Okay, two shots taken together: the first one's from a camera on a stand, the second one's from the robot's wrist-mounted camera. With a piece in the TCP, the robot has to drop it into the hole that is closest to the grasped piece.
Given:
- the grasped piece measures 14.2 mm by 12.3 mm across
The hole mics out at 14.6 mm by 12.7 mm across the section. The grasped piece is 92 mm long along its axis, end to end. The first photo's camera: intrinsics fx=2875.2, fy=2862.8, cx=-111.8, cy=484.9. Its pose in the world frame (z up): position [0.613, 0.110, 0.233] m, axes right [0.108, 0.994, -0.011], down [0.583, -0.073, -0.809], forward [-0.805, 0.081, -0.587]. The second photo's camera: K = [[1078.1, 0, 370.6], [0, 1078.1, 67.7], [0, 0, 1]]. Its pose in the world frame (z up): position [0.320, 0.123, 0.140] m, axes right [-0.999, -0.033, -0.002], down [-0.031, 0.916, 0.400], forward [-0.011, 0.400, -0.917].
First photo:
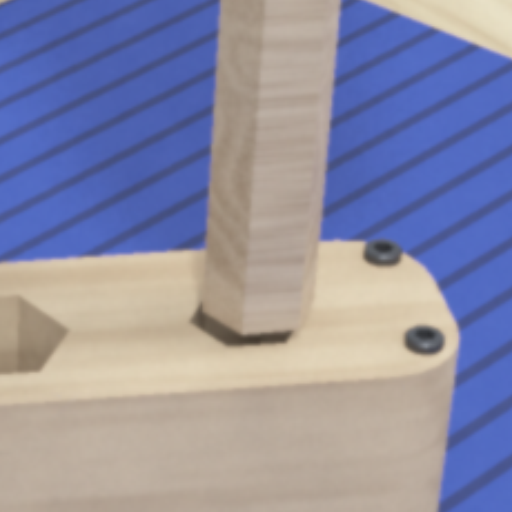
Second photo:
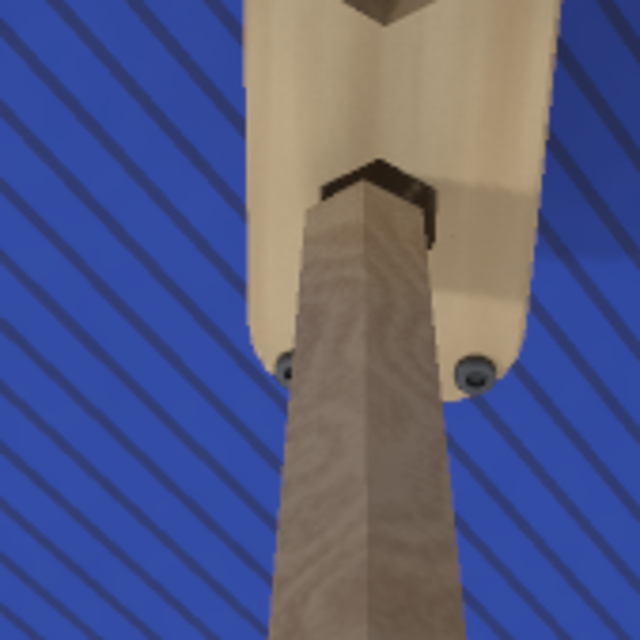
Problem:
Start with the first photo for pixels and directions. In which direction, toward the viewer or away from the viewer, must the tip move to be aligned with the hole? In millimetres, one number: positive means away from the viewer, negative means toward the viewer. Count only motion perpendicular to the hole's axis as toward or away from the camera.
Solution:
1
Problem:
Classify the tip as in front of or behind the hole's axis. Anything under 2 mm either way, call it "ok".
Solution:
ok
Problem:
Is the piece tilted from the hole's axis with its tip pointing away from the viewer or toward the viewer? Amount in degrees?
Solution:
1° toward
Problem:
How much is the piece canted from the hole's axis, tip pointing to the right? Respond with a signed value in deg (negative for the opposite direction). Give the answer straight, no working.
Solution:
0
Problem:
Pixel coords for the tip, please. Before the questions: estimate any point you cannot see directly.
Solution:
(258,305)
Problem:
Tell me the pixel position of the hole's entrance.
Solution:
(246,317)
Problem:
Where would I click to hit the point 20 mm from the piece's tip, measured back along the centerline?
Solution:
(268,164)
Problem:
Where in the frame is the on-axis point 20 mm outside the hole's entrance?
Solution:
(256,178)
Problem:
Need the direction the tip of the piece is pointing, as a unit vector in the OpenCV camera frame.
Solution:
[0.01, 0.82, 0.58]
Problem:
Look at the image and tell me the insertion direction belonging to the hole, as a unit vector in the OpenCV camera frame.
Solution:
[0.01, 0.81, 0.59]
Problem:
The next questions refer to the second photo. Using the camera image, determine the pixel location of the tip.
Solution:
(364,238)
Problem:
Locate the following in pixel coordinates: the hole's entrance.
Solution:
(377,217)
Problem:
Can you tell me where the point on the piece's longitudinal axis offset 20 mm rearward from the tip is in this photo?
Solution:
(365,359)
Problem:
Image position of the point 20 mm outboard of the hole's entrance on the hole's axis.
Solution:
(378,332)
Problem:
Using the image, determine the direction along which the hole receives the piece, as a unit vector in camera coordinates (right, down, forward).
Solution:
[0.00, -0.40, 0.92]
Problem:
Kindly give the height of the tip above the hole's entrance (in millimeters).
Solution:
3
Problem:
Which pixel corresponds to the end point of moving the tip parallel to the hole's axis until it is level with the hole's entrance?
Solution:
(364,225)
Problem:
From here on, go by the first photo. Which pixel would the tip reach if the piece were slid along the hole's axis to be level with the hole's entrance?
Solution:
(256,323)
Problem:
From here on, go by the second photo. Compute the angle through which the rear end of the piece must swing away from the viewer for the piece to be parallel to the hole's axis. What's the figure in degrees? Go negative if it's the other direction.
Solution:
0
